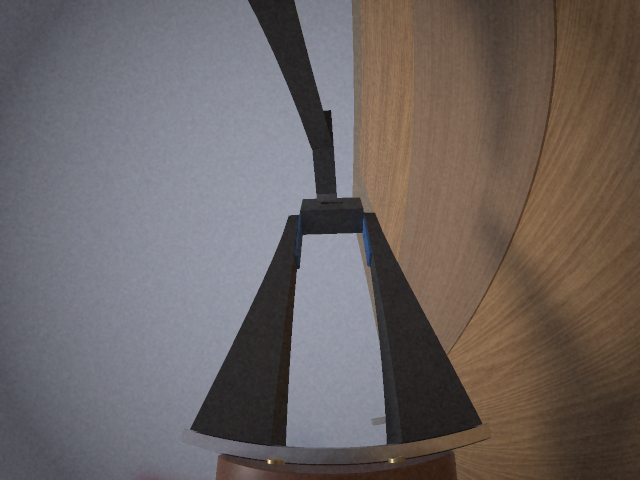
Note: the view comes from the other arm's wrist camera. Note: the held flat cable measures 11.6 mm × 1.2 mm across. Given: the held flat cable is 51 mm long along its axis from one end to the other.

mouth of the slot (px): [332, 202]
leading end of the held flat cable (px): [327, 200]
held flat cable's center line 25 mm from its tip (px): [323, 157]
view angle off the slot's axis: 66°
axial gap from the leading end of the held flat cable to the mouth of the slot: 1.7 mm
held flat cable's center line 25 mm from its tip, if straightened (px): [325, 157]
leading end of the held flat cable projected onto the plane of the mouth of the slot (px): [327, 202]
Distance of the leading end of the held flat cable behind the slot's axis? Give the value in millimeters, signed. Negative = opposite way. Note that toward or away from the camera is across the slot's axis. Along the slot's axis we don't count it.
+0.2
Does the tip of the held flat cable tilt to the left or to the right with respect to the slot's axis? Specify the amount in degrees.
right, 2°
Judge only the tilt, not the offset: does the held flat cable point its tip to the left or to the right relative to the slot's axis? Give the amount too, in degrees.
right, 2°
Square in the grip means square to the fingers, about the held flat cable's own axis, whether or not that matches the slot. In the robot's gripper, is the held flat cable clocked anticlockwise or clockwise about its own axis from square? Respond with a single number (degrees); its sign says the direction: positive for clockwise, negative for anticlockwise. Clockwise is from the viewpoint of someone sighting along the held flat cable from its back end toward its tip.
0
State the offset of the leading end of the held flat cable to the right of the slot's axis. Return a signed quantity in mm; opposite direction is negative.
-2.8
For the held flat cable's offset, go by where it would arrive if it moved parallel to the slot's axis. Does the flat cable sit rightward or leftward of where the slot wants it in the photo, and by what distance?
Leftward, 2.8 mm
